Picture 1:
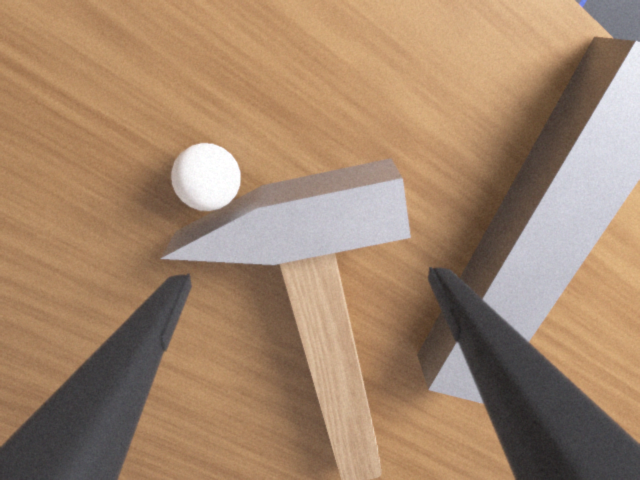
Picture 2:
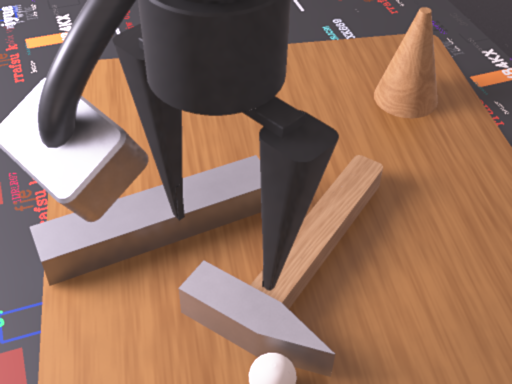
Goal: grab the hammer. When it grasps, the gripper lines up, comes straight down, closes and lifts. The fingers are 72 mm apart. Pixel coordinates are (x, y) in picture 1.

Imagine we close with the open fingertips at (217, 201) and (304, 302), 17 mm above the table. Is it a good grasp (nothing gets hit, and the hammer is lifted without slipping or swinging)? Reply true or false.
false
